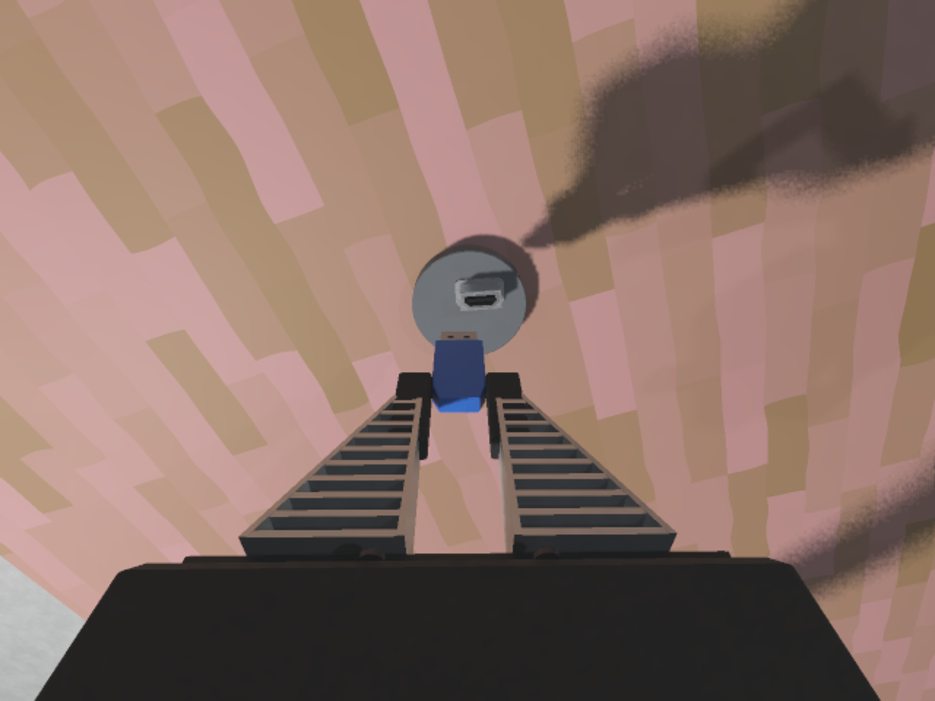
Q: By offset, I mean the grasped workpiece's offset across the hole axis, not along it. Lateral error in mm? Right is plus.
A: -10 mm
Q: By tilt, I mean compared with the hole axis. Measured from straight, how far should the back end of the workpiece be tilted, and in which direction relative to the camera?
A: 4°, toward the camera
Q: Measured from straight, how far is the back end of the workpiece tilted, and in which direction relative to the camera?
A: 4°, away from the camera
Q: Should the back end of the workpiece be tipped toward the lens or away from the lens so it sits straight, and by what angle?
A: Toward the lens, 4°
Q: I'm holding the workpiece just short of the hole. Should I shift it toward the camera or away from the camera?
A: I should shift it toward the camera.
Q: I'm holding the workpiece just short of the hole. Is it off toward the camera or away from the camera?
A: It's off away from the camera.
